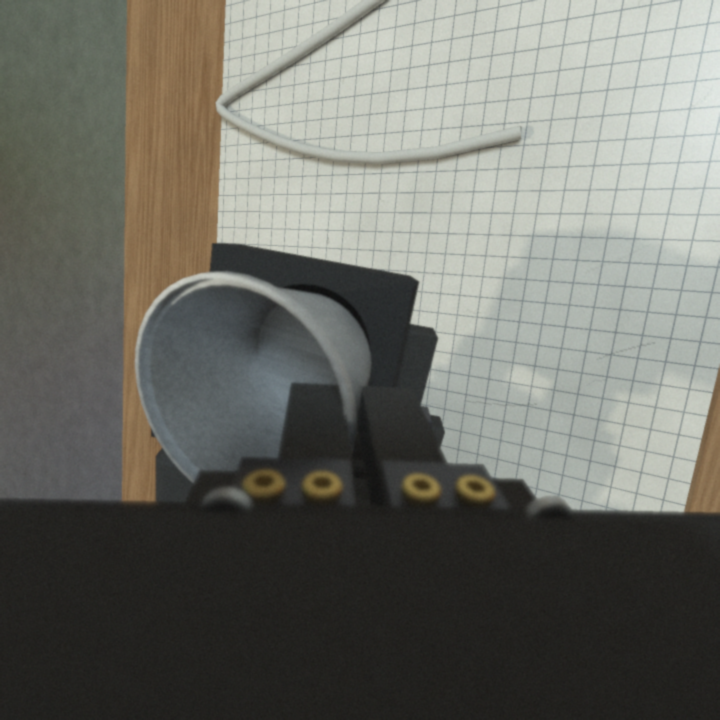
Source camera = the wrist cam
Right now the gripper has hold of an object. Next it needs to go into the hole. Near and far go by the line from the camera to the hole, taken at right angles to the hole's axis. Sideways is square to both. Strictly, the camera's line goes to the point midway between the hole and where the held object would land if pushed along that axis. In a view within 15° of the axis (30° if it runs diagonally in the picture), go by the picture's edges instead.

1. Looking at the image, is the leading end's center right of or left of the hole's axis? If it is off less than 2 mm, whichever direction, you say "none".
right
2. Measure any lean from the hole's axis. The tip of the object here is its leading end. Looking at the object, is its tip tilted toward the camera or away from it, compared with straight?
toward
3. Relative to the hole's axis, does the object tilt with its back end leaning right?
no
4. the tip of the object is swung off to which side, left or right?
right
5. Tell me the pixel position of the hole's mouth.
(305, 349)
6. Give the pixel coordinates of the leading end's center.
(311, 356)
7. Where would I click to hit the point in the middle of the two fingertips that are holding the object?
(350, 402)
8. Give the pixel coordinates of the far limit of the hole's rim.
(277, 403)
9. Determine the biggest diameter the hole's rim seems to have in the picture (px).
131
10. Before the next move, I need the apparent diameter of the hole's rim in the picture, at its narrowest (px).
124
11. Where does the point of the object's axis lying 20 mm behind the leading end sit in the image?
(272, 380)
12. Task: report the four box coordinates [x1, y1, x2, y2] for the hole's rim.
[240, 284, 370, 410]
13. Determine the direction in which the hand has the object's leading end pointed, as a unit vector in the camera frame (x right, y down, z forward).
[0.38, -0.30, 0.88]
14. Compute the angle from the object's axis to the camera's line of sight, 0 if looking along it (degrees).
33
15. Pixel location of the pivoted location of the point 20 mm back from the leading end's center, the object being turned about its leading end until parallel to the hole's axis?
(300, 378)
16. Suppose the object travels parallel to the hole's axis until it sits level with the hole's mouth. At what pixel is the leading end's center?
(313, 351)
